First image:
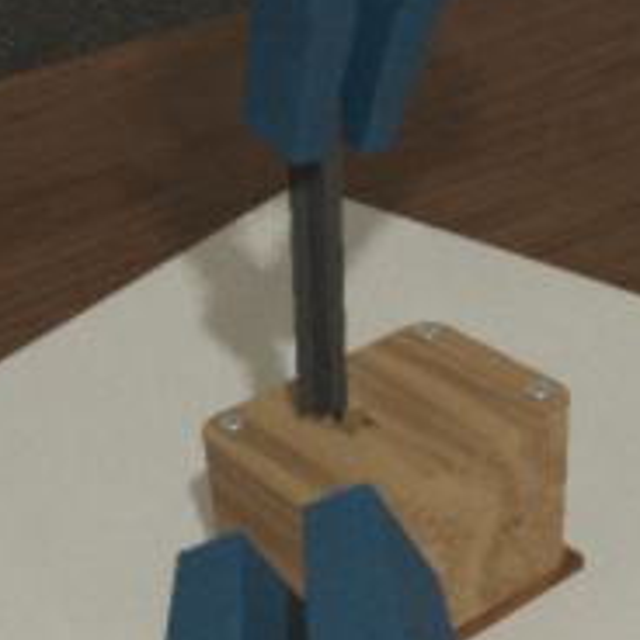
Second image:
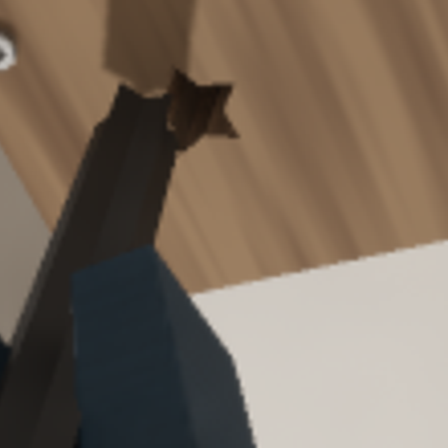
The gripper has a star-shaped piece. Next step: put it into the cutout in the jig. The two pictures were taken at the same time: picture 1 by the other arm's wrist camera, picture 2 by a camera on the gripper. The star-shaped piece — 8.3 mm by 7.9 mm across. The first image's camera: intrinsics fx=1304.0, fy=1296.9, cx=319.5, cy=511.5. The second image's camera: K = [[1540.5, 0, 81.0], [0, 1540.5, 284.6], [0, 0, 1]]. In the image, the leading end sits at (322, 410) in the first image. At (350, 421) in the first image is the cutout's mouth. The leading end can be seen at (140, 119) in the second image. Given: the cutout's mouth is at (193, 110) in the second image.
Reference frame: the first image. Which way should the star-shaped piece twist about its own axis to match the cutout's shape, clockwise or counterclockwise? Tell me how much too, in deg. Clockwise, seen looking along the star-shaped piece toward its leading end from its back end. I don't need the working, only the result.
Clockwise, 2°
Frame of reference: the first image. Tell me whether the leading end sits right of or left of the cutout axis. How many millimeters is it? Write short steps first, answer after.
Leading end at (322, 410), cutout at (350, 421)
Gap along the axis ≈ 3.1 mm
Pushed straight in, it lands at (323, 425)
Its miss has a component of 26.8 px left
Scale that way ≈ 5.91 px/mm
Offset = 26.8 / 5.91 = 4.5 mm
Final answer: Left, 4.5 mm
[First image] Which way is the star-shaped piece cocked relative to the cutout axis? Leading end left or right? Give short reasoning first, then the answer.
Leading end at (322, 410)
30 mm back along its center line: (316, 231)
If it were straight, that would be at (307, 246)
The difference has a component of 9.5 px right
At about 6.4 px/mm, that's 9.5 / 6.4 = 1.5 mm
Its back end leans asin(1.5 / 30) = 3° that way, so its leading end points left
Final answer: Left
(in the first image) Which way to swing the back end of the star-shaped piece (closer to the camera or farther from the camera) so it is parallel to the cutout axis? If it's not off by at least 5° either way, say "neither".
Closer
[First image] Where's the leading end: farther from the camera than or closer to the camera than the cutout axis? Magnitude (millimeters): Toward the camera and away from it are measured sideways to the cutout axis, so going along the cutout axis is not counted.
Closer, 0.5 mm
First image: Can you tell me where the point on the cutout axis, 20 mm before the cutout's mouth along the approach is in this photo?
(342, 317)
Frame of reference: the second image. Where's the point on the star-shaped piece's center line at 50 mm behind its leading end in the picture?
(55, 381)
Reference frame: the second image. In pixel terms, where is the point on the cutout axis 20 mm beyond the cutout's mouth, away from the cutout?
(150, 236)
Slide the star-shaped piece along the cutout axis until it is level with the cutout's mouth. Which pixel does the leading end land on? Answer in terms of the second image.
(147, 102)
